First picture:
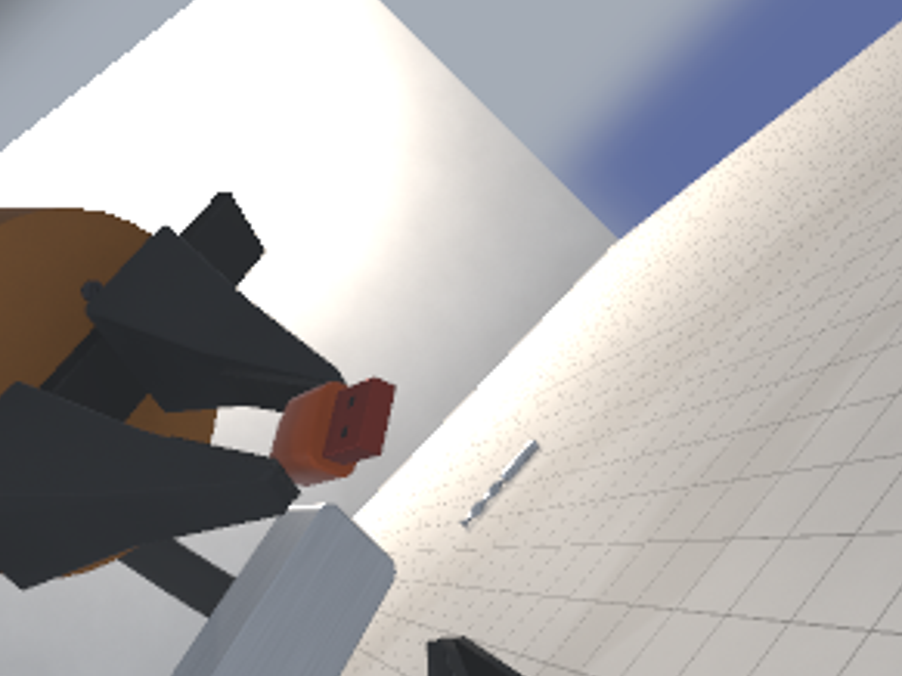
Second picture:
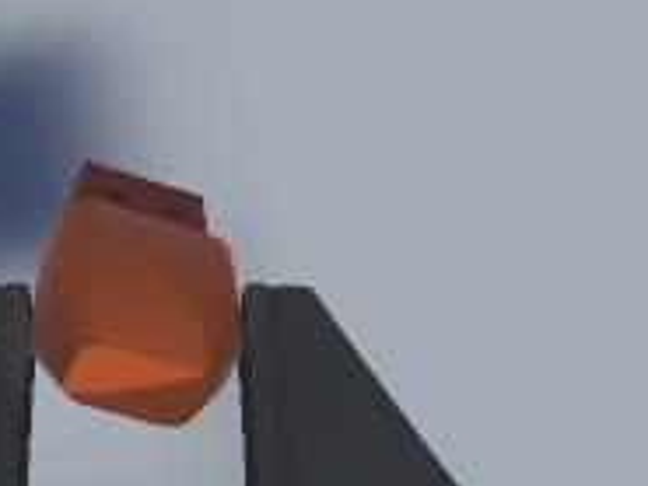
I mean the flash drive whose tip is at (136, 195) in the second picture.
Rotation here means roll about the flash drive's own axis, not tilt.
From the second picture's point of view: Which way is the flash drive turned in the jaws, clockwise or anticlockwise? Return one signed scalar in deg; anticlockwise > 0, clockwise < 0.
-21
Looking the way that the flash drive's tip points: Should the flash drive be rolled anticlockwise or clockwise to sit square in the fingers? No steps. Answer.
Anticlockwise
